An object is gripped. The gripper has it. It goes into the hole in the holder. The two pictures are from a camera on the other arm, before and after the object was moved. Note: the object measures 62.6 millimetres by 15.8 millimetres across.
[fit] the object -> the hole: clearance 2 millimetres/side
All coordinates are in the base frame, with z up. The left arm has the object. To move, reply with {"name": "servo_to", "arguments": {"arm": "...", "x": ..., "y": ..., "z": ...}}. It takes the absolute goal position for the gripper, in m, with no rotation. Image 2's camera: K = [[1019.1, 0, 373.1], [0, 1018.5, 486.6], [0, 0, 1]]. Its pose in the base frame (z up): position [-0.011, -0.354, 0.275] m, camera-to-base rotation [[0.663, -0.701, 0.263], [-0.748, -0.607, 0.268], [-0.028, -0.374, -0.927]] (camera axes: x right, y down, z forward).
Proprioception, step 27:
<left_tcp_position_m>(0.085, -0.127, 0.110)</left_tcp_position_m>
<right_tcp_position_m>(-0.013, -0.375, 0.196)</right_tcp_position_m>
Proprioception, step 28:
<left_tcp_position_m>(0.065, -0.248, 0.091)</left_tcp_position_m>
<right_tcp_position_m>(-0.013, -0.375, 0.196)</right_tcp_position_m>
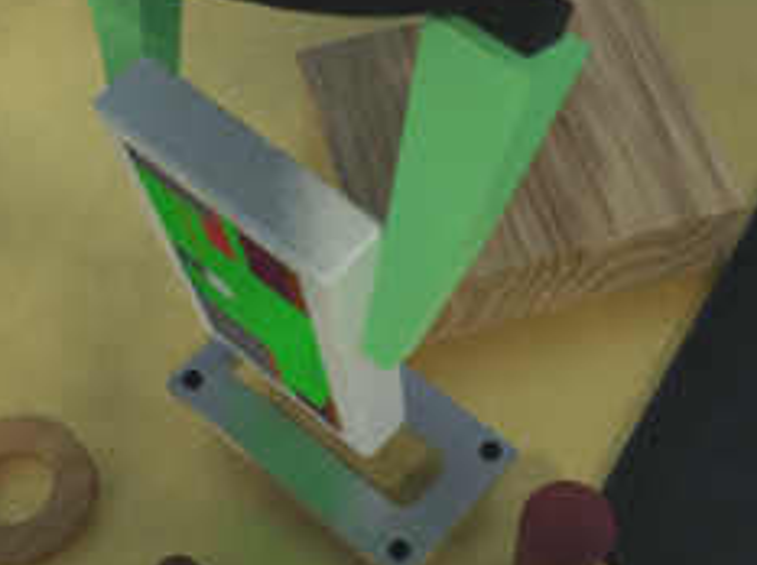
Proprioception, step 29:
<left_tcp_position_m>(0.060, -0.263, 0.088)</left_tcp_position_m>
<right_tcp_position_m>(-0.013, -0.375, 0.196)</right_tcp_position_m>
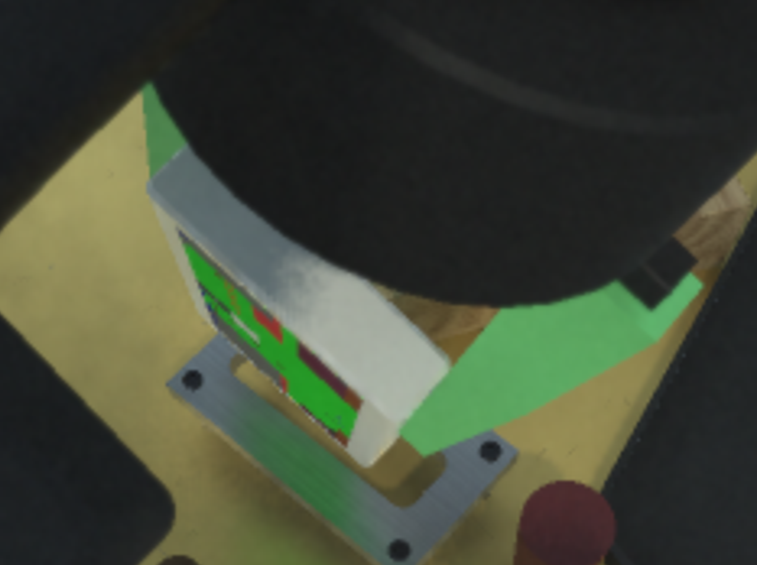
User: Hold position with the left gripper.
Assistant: {"name": "servo_to", "arguments": {"arm": "left", "x": 0.060, "y": -0.263, "z": 0.088}}
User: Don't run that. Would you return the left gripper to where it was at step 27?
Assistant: {"name": "servo_to", "arguments": {"arm": "left", "x": 0.085, "y": -0.127, "z": 0.110}}
